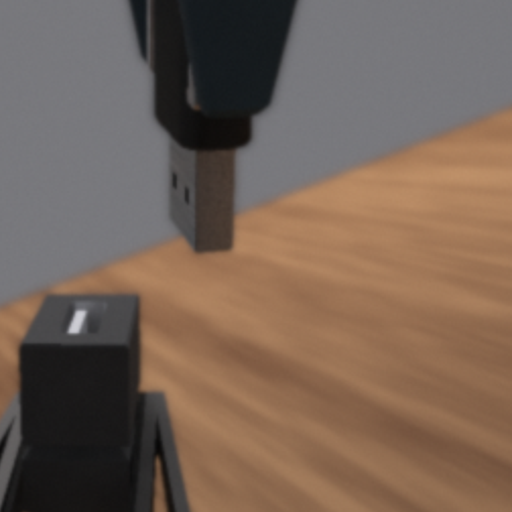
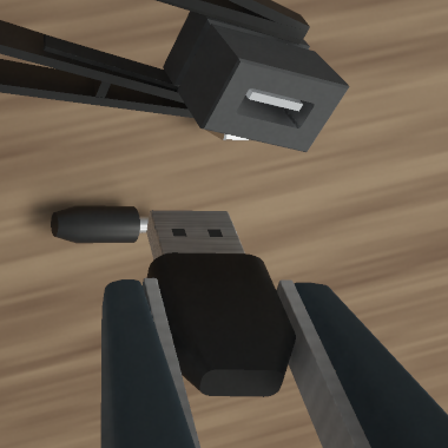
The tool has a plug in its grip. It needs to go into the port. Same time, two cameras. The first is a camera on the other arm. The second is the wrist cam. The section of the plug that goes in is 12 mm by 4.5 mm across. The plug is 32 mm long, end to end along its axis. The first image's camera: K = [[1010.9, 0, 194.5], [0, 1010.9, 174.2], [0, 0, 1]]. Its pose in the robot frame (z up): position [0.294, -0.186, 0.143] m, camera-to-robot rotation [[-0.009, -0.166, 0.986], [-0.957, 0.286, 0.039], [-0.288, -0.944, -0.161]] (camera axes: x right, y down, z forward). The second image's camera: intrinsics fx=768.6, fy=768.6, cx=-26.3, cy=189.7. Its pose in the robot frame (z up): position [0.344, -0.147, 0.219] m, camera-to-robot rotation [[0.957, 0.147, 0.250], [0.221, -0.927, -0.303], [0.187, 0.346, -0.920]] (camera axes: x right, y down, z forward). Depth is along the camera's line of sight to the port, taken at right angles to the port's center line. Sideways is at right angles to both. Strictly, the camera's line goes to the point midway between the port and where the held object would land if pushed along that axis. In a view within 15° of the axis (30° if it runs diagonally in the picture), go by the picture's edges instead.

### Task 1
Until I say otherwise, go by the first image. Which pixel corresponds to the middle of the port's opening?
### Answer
[83, 316]
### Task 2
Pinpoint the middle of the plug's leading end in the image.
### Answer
[199, 234]
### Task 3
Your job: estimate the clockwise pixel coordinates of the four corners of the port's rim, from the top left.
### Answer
[71, 301], [107, 301], [97, 333], [57, 333]
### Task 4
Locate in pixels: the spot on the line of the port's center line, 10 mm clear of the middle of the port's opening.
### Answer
[82, 242]
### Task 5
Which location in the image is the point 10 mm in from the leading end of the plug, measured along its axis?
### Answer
[200, 149]
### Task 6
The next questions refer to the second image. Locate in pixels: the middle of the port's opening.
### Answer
[275, 108]
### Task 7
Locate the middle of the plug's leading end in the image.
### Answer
[186, 221]
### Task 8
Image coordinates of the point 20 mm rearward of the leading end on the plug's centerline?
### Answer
[217, 313]
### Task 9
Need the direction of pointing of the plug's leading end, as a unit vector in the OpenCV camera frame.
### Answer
[0.02, -0.58, 0.81]
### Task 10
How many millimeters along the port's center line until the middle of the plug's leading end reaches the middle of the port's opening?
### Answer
15 mm
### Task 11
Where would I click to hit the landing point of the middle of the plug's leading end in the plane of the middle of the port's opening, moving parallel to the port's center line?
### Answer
[159, 166]
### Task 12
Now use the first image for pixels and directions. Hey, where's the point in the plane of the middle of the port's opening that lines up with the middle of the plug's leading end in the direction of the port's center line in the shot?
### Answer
[199, 357]
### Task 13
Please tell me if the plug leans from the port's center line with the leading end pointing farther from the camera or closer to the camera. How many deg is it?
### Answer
6° farther
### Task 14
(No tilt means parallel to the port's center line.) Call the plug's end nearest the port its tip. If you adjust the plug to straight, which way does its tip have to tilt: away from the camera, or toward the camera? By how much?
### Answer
Toward the camera, 6 degrees
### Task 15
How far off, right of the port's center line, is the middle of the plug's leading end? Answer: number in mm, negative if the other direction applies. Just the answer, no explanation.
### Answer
14
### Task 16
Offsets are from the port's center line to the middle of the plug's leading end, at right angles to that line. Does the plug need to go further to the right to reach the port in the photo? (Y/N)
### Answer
N
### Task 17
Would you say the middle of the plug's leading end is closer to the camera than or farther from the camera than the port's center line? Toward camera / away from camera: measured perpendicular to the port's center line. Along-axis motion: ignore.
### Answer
closer
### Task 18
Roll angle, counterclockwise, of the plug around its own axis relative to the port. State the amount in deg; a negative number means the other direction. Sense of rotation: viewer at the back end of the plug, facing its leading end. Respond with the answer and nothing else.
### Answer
17
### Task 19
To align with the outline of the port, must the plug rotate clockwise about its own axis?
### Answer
yes
